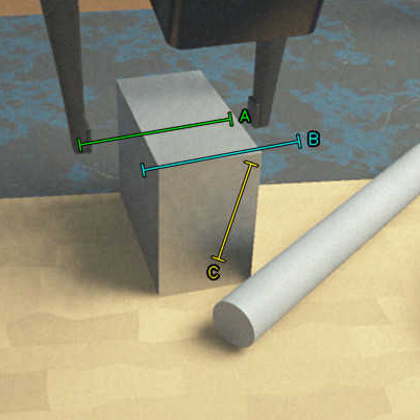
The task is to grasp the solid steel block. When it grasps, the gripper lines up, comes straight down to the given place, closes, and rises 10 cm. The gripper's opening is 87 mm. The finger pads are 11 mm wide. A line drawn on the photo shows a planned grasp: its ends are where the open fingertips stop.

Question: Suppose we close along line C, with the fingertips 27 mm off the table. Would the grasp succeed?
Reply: No
